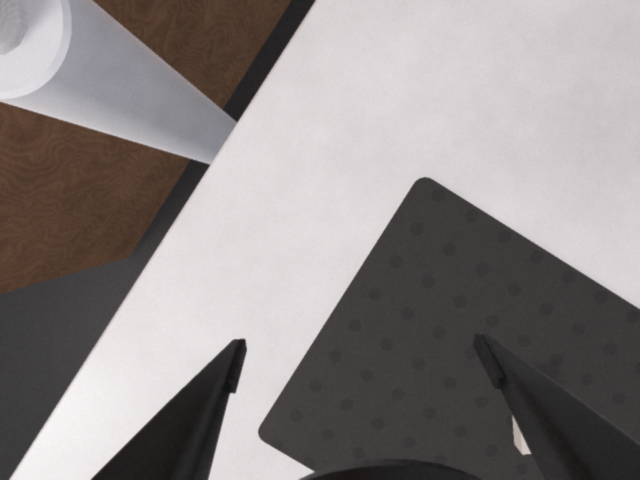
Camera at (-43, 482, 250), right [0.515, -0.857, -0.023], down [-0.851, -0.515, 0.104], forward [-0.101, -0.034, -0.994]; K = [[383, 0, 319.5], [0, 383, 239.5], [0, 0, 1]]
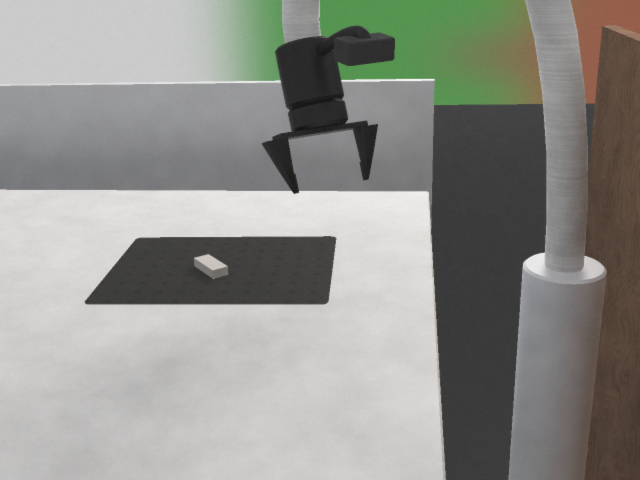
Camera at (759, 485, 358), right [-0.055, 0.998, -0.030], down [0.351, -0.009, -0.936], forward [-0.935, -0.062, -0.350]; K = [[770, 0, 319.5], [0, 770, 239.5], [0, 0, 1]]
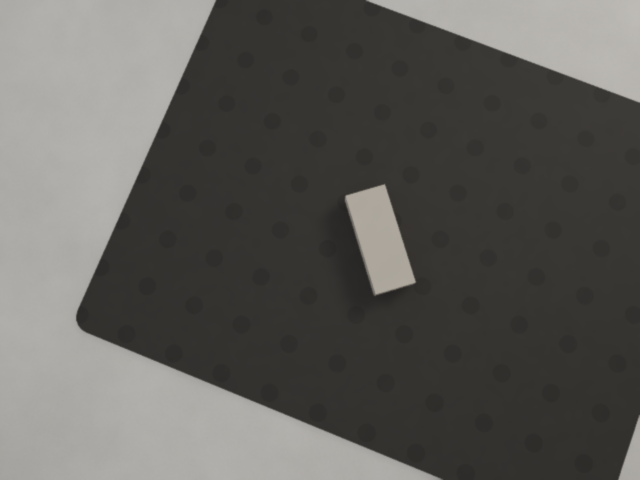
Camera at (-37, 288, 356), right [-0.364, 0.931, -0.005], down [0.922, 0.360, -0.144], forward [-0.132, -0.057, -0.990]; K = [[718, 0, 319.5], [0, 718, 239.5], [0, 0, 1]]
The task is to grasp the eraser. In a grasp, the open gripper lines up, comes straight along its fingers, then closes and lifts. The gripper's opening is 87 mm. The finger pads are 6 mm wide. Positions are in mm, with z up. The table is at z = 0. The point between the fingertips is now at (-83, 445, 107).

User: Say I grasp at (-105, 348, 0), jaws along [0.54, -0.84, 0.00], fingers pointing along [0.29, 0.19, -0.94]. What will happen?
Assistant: A finger hits the eraser on the way in.
